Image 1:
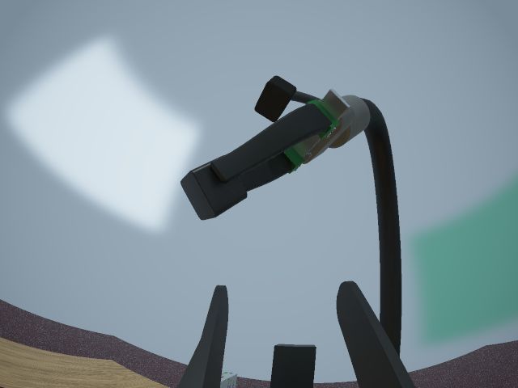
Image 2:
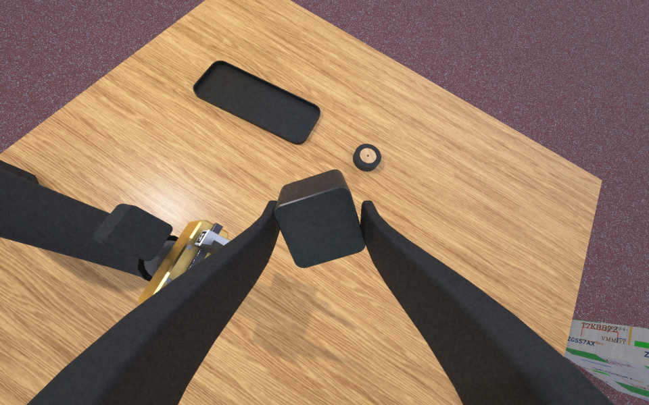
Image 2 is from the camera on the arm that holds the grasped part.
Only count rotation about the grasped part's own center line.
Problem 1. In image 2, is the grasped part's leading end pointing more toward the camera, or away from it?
away
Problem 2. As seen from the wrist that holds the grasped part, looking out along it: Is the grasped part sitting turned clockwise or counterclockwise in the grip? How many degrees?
counterclockwise, 18°
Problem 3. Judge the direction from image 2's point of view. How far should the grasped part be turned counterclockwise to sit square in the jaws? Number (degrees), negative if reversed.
-18
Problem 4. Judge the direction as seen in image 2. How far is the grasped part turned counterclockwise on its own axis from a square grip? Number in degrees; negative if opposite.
18
